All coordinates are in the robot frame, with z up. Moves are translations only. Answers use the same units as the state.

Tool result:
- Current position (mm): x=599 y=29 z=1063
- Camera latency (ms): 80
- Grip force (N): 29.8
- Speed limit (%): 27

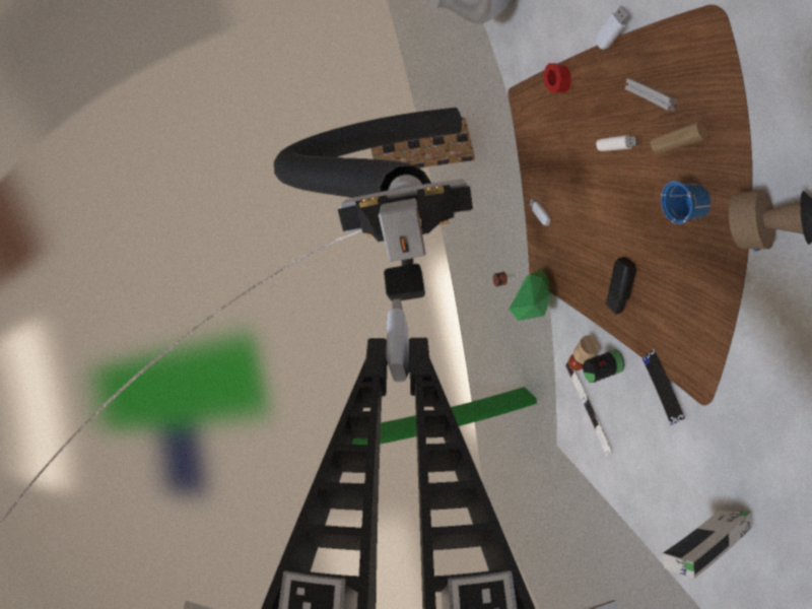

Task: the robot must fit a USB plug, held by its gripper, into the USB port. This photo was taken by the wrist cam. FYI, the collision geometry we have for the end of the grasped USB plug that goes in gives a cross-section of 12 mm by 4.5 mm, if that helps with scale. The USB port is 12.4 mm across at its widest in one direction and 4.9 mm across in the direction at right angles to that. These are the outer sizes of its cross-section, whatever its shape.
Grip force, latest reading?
29.8 N
